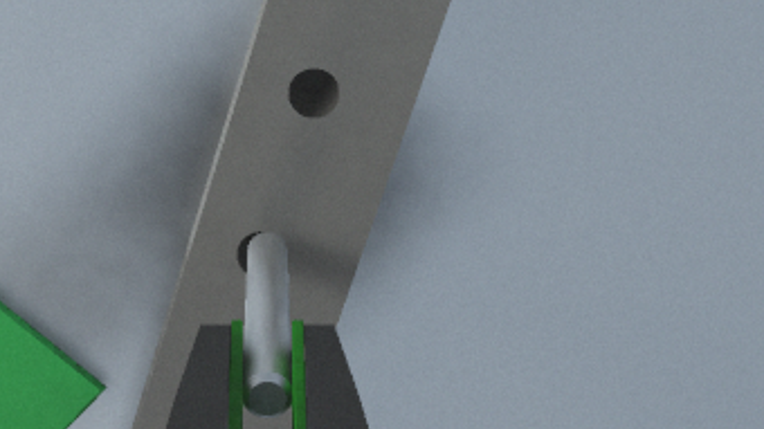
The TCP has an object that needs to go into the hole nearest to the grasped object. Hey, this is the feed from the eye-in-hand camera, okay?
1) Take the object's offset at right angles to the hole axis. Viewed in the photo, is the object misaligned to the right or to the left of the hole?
Right

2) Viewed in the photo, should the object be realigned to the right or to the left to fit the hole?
Left

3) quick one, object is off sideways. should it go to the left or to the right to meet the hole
to the left

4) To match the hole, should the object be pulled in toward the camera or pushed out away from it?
Pushed out
